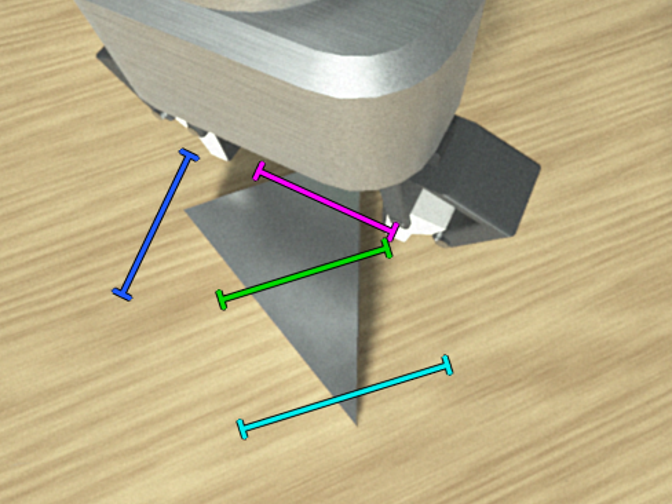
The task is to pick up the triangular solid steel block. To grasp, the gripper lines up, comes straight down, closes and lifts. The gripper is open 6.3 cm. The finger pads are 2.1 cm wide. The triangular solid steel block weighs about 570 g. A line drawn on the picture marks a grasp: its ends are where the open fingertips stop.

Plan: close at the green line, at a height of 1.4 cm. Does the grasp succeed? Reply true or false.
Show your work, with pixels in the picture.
Open fingertips: (221, 299) and (386, 248)
Way in: clear.
The fingers overlap it by 0.9 cm from their tips.
Width at the pads: 4.9 cm
Once gripped, the pads press on it about 20° from head-on.
Weight: about 570 g
Center of mass: (301, 259), 0.6 cm horizontally from the middle of where it's gripped
The pads can hold that.
Answer: true
